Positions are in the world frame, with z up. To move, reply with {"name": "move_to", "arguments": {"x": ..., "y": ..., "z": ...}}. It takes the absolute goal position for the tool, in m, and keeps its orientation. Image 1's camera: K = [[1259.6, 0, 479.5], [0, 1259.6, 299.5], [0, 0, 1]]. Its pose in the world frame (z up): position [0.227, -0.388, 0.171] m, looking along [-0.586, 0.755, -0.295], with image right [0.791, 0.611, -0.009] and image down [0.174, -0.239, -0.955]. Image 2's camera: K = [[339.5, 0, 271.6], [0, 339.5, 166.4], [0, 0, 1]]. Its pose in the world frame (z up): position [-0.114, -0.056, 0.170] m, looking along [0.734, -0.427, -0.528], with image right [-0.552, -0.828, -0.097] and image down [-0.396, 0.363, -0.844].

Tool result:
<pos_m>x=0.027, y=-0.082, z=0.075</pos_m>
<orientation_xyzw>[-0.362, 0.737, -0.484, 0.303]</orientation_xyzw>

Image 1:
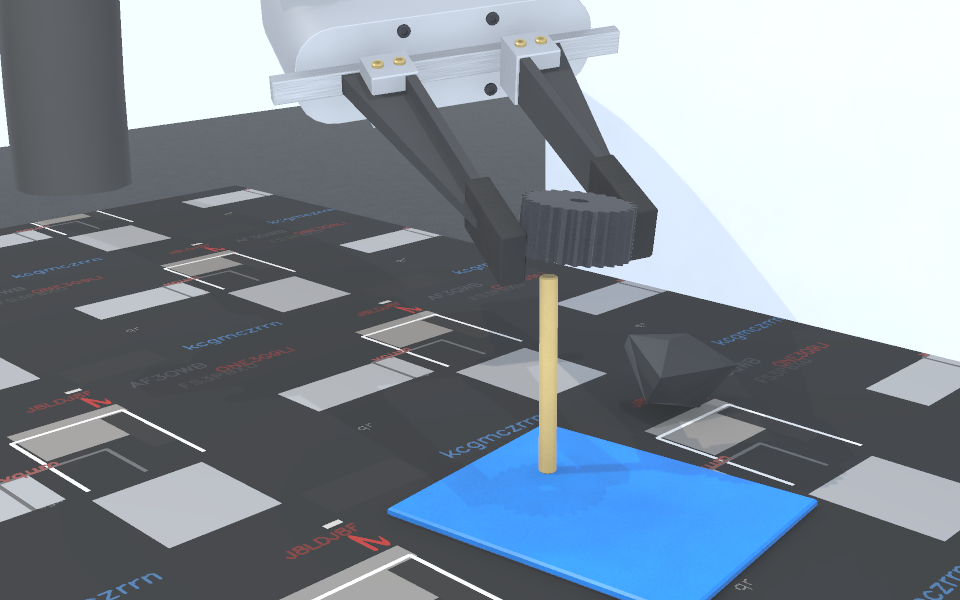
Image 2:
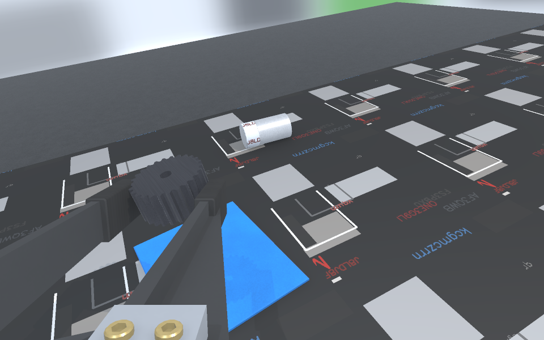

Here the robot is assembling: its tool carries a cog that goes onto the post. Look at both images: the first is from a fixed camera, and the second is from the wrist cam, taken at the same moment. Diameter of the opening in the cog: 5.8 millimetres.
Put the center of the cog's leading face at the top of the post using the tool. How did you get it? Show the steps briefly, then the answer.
Now at x=0.027, y=-0.082, z=0.075
Move by x=-0.005, y=-0.006, z=-0.006
x: 0.027 - 0.005 = 0.022
y: -0.082 - 0.006 = -0.088
z: 0.075 - 0.006 = 0.069
Answer: {"name": "move_to", "arguments": {"x": 0.022, "y": -0.088, "z": 0.069}}
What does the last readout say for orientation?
[-0.362, 0.737, -0.484, 0.303]
